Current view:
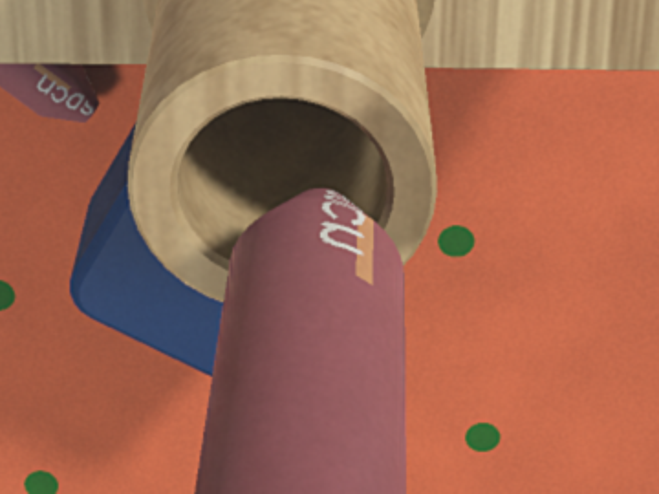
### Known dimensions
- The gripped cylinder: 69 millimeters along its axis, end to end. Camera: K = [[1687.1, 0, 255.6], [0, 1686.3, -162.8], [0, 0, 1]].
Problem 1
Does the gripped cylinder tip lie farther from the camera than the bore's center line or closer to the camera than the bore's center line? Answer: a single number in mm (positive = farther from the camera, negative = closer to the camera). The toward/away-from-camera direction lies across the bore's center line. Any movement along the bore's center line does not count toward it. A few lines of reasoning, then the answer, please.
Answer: Tip at x=320, y=215, bore at x=281, y=191
Gap along the axis ≈ 0.3 mm
Pushed straight in, it lands at x=320, y=213
Its miss has a component of 20.9 px farther from the camera
Scale that way ≈ 11.22 px/mm
Offset = 20.9 / 11.22 = 1.9 mm
Final answer: 1.9
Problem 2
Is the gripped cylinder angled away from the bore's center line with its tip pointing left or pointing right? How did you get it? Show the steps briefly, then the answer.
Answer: Tip at x=320, y=215
20 mm back along its center line: x=307, y=396
If it were straight, that would be at x=321, y=405
The difference has a component of 14.1 px left
At about 15.82 px/mm, that's 14.1 / 15.82 = 0.9 mm
Its back end leans asin(0.9 / 20) = 3° that way, so its tip points right
Final answer: Right
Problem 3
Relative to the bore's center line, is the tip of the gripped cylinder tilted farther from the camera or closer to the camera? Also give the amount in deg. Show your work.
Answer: If it were straight, the gripped cylinder would be seen about 36° from end-on
It's seen about 34° from end-on
Its back end leans 36 - 34 = 2° closer to the camera, so its tip points farther from the camera
Final answer: Farther, 2 degrees
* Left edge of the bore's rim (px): x=176, y=189
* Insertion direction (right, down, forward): [0.03, -0.40, 0.92]
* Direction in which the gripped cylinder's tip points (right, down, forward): [0.08, -0.36, 0.93]
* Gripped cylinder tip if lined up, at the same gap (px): x=281, y=194
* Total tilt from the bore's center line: 3 degrees
